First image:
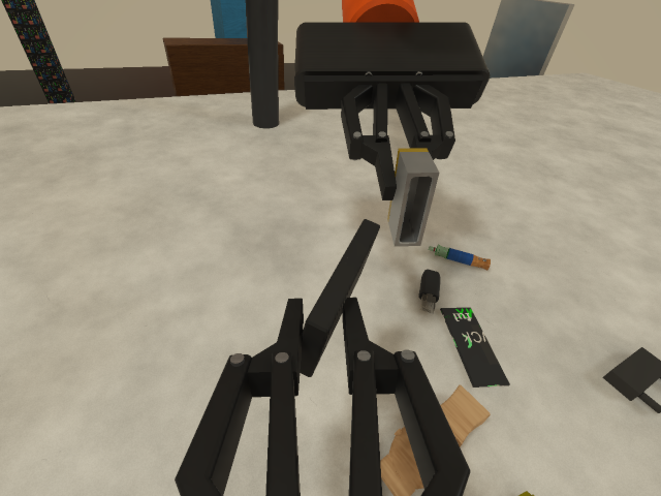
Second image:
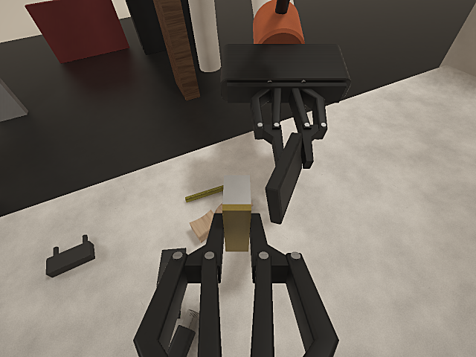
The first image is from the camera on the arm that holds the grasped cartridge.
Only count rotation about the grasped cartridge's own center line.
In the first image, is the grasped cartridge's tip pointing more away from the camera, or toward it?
away

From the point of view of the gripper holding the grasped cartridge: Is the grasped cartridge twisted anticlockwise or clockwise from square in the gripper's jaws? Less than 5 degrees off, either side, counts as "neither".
clockwise
